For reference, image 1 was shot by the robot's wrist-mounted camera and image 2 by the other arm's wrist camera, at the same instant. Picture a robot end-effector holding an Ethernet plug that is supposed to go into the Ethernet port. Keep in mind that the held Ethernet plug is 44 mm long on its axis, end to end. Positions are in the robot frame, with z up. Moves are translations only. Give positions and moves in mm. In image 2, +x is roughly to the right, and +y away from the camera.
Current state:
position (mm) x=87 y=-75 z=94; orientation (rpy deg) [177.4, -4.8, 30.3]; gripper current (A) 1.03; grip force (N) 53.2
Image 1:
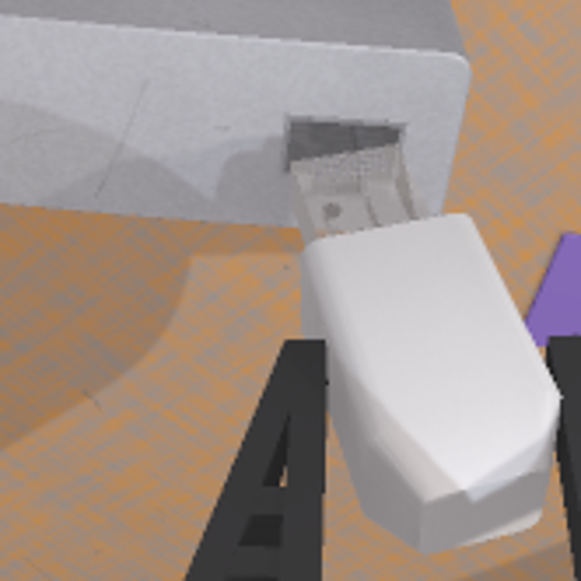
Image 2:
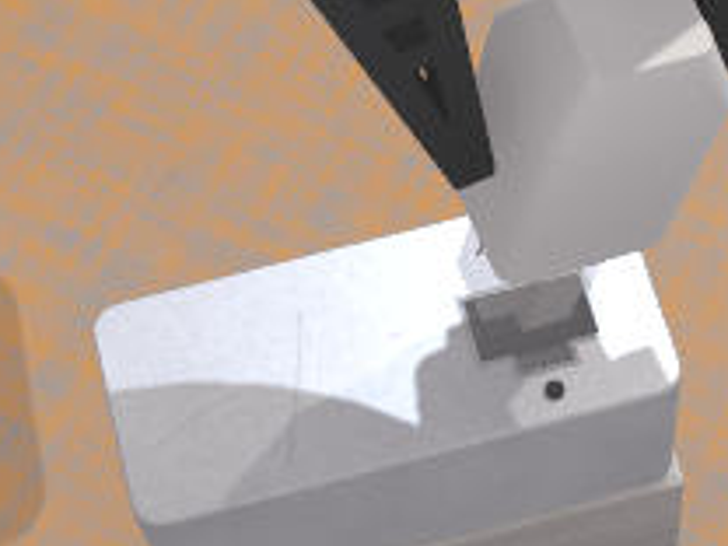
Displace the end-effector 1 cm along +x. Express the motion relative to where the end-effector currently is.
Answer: x=10 y=0 z=0
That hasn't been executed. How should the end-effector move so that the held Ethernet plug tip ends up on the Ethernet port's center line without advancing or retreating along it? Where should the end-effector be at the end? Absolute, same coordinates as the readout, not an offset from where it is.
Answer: x=88 y=-76 z=94
